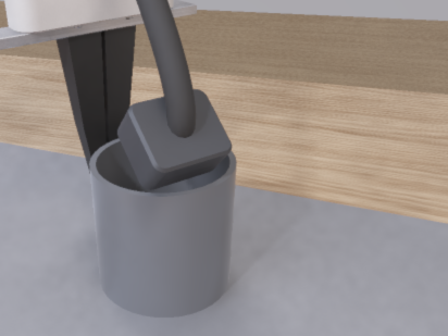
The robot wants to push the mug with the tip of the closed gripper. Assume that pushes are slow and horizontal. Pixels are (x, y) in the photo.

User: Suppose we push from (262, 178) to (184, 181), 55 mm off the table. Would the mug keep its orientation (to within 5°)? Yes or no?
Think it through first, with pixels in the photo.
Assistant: In the photo, it goes mostly left.
The center of mass is at (162, 224). Projected to the push's height, it's at (162, 193).
The push's line passes above the center of mass.
Pushing left, above the center of mass, turns it counterclockwise.
Answer: No
